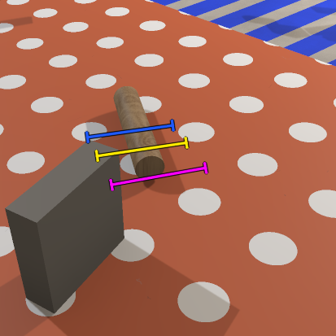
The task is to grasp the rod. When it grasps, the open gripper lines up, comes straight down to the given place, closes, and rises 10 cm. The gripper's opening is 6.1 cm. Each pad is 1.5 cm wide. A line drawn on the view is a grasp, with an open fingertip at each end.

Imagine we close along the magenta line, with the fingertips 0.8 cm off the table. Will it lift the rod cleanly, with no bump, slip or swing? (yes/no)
no
